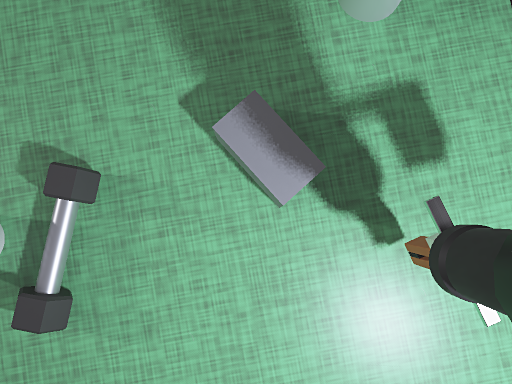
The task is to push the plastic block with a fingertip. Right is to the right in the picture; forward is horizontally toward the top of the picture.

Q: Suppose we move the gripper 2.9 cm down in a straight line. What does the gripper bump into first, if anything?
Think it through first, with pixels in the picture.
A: Path of the gripper's tip: (418, 250) to (406, 248)
Height above the table: 4.0 cm to 1.1 cm
Nothing is in the way.
Answer: Nothing
